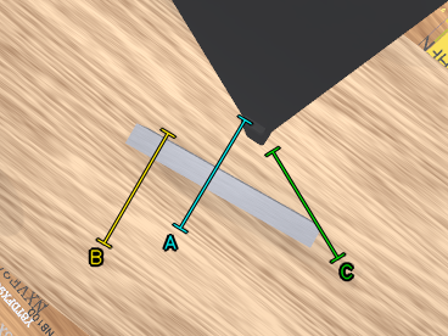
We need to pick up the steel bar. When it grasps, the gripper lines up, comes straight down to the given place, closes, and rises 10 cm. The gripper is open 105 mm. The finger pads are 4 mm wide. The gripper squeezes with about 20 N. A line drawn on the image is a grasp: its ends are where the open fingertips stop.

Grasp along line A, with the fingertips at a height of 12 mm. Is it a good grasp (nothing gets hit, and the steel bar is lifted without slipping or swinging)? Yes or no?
Yes
